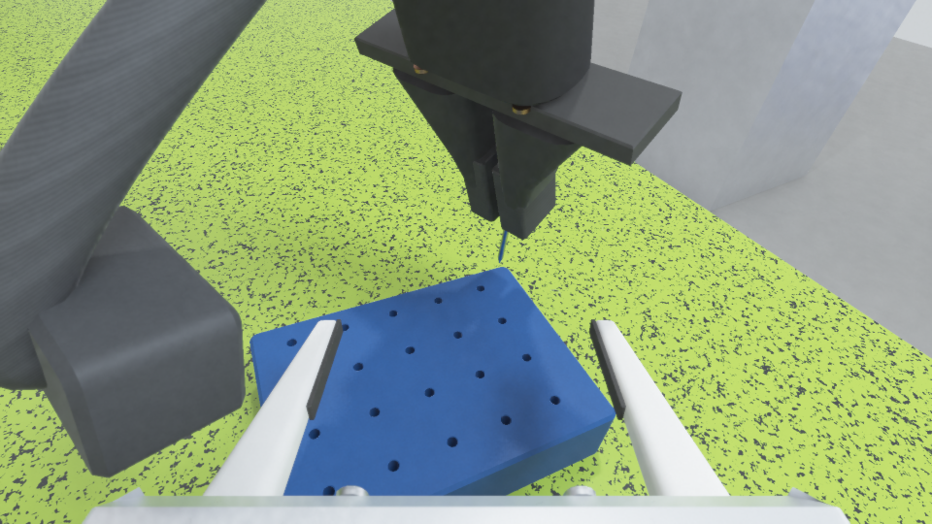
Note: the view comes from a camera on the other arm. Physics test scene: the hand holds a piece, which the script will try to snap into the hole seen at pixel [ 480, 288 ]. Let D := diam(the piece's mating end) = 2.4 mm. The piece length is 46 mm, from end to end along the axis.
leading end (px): (499, 263)
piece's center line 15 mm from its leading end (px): (505, 235)
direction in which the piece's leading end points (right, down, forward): [-0.11, 0.72, 0.69]

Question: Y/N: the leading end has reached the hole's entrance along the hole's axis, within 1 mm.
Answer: no
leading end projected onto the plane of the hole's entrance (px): (497, 274)
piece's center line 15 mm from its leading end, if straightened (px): (503, 234)

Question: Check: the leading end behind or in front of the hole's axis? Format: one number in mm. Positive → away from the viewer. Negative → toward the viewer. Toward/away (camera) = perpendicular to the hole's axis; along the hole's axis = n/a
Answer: 9.3

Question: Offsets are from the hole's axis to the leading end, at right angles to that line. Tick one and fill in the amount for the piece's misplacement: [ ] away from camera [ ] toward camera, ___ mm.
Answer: Away from camera, 9.3 mm

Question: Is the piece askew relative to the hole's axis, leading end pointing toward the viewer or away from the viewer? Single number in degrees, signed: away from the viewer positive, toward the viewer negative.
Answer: 2

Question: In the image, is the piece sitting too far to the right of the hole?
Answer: Yes
